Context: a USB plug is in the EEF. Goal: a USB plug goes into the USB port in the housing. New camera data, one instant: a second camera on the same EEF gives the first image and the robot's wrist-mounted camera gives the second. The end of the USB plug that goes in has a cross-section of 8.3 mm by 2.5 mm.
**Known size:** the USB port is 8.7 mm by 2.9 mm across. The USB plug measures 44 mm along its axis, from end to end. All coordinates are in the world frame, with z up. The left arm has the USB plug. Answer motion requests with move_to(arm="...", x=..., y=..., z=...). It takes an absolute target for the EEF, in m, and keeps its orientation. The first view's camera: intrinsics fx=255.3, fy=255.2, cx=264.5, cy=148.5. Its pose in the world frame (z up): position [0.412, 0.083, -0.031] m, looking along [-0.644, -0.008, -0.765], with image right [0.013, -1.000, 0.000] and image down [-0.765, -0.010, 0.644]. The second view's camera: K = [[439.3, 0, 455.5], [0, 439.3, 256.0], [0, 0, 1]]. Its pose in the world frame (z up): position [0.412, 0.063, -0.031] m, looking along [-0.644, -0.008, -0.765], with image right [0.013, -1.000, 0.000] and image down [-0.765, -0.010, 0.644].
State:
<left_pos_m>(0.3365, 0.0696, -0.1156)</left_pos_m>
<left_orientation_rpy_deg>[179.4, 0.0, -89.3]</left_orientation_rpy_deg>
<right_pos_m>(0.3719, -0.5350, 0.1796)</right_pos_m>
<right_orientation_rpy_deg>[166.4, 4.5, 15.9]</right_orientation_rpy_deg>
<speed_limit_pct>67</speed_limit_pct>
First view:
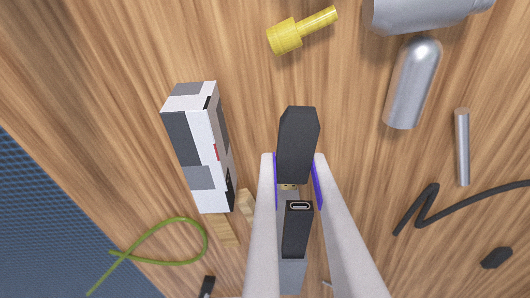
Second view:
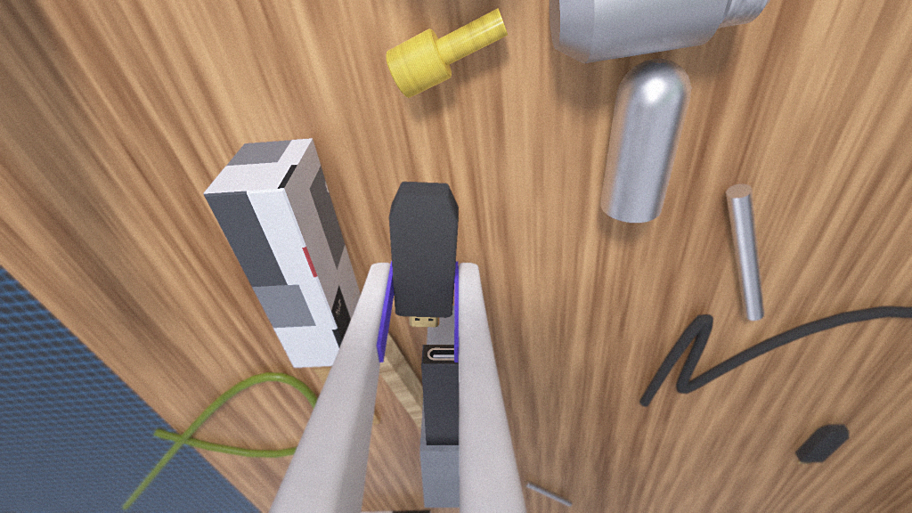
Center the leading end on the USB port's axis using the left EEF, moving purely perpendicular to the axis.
move_to(arm="left", x=0.3365, y=0.0638, z=-0.1115)
